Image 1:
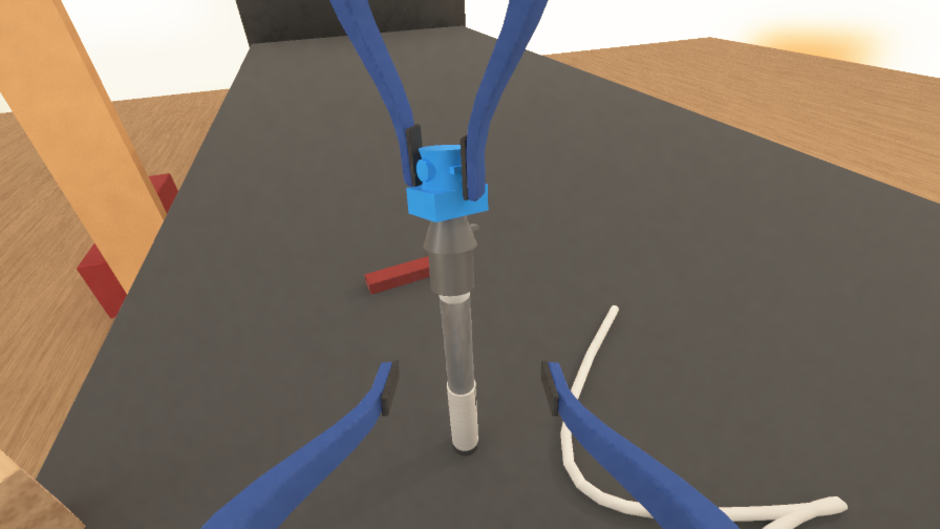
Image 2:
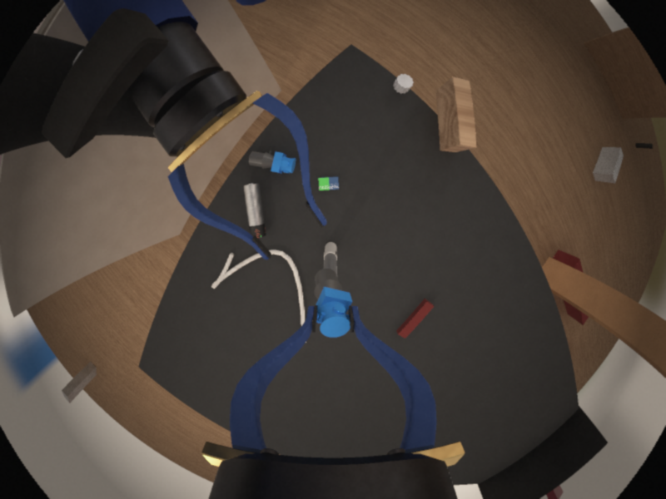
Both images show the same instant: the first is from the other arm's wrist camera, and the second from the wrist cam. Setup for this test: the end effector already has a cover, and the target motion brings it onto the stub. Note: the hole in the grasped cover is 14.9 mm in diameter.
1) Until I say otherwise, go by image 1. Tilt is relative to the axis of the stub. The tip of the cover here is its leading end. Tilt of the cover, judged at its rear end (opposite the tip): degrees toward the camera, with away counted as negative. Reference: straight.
-14.5°
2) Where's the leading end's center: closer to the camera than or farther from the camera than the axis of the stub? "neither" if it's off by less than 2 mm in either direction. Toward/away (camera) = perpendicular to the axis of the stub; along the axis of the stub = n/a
Closer
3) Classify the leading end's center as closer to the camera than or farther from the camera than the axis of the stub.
Closer
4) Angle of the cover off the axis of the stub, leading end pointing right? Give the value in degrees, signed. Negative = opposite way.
-0.9
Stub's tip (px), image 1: [454, 293]
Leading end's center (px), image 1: [452, 287]
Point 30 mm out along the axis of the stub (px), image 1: [450, 236]
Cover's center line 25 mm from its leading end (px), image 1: [449, 230]
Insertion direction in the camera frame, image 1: [0.04, 0.82, 0.58]
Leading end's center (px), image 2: [325, 277]
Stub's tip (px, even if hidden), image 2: [329, 279]
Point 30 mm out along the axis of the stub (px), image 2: [329, 294]
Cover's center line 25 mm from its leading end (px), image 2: [329, 296]
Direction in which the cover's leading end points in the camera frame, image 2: [-0.13, -0.48, 0.87]
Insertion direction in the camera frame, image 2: [0.00, -0.29, 0.96]
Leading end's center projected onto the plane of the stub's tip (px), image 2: [326, 273]
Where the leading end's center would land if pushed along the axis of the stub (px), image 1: [453, 303]
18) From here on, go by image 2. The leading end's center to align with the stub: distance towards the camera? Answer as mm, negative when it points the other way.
-5.2
